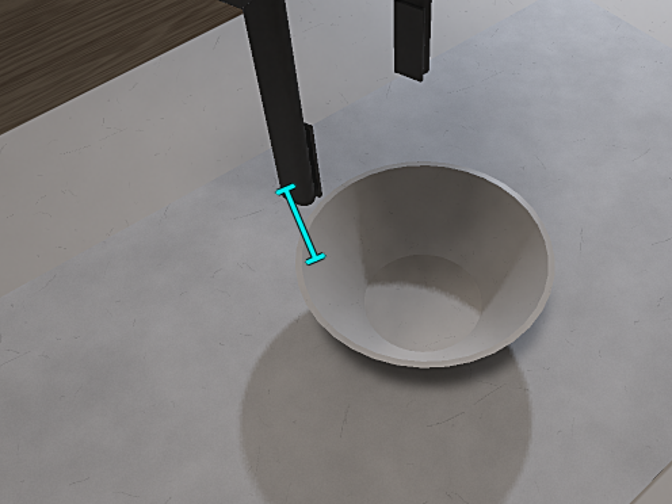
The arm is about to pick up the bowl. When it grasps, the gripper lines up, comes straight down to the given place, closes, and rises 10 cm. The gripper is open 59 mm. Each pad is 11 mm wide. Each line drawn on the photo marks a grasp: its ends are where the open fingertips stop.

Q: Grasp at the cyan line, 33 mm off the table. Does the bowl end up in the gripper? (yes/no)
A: no
